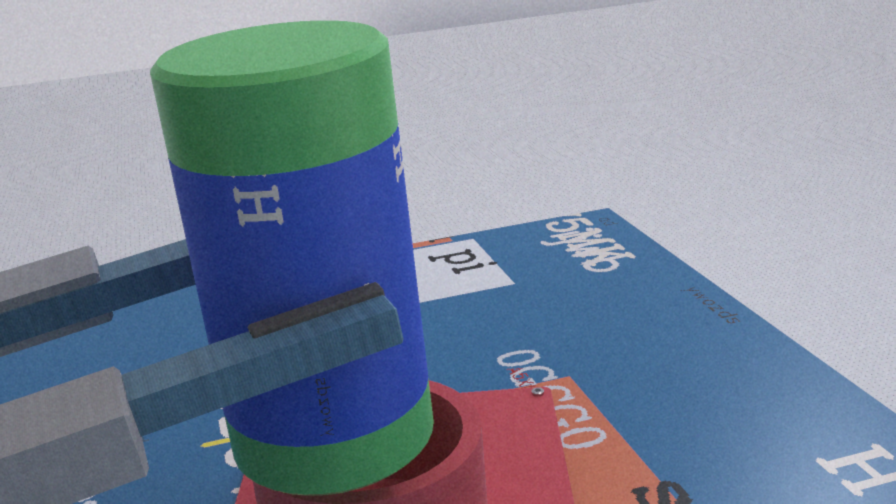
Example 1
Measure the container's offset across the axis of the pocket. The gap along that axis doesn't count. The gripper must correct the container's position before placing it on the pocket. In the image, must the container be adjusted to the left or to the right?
To the right
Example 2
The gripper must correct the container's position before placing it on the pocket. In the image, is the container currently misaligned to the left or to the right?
To the left
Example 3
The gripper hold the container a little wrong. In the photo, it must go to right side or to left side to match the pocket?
Right side
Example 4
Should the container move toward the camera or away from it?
away
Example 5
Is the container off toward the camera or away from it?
toward
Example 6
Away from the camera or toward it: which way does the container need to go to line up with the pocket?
away
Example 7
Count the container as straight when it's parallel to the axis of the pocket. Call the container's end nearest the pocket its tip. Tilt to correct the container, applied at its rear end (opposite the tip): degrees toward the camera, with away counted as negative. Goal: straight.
-2°
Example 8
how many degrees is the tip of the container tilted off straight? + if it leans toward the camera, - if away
-2°
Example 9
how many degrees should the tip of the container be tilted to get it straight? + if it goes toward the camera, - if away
+2°
